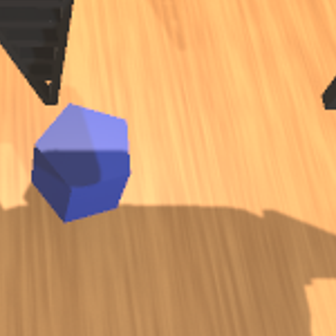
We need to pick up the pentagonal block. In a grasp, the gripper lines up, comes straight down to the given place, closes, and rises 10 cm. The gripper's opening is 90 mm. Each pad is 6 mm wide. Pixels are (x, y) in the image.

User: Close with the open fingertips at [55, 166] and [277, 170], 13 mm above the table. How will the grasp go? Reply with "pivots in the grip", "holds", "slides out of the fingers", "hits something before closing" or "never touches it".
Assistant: hits something before closing
